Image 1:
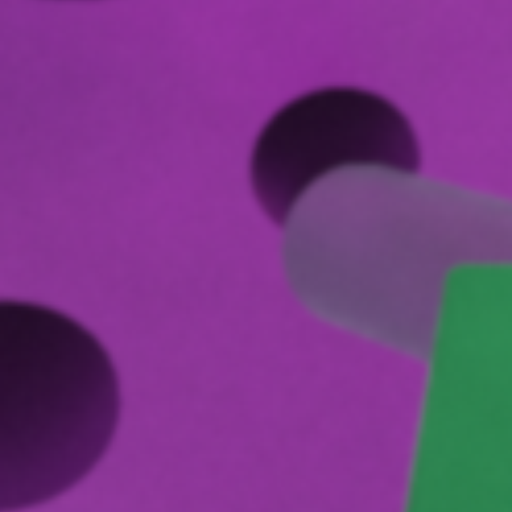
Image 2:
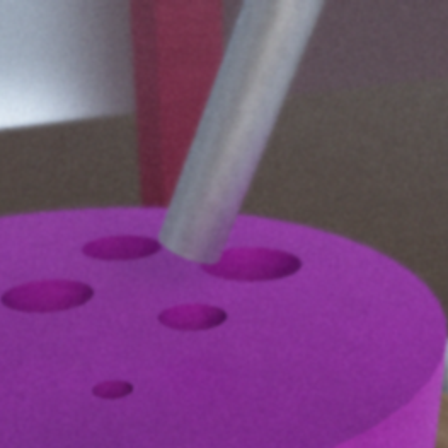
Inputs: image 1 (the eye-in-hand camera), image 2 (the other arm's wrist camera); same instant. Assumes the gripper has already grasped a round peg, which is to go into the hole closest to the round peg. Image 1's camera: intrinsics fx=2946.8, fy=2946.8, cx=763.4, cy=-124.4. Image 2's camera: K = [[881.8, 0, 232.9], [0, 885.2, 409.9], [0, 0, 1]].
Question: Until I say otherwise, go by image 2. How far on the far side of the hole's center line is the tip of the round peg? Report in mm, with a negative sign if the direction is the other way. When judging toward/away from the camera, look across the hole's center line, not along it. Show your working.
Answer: Image 2: tip at (189, 247), hole at (192, 316)
Image 1: tip at (359, 245), hole at (335, 165)
Let g be the gap along the axis, d the offset away from image 2's camera, and s the offset to the right in image 2
s ≈ -0.2 mm
In image 2 it looks 11.7 mm out along the axis: 0.92 g + 0.39 d = 11.7
In image 1 it looks 5.6 mm out along the axis: 0.43 g - 0.64 d - 0.64 s = 5.6
Solving: g = 12.7 mm, d = 0.0 mm
=> 0.0

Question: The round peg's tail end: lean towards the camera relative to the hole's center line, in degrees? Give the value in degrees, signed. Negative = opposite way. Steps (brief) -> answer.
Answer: If it were straight, the round peg would be seen about 72° from end-on
It's seen about 70° from end-on
Its tail end leans 72 - 70 = 2° nearer to the camera, so its tip points further from the camera
=> 2

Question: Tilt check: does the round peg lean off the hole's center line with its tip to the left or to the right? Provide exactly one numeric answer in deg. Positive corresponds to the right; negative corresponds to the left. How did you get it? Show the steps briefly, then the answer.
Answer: Tip at (189, 247)
30 mm back along its center line: (256, 73)
If it were straight, that would be at (183, 57)
The difference has a component of 73.0 px to the right
At about 6.53 px/mm, that's 73.0 / 6.53 = 11.2 mm
Its tail end leans asin(11.2 / 30) = 22° that way, so its tip points to the left
=> -22
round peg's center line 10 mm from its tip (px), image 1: (413, 263)
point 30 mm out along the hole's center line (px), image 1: (395, 364)
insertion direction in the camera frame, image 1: [-0.26, -0.32, 0.91]
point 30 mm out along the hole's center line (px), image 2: (186, 142)
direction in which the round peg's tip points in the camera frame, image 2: [-0.37, 0.80, 0.47]
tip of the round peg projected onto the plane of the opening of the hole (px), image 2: (191, 317)
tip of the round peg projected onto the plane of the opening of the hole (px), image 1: (335, 167)
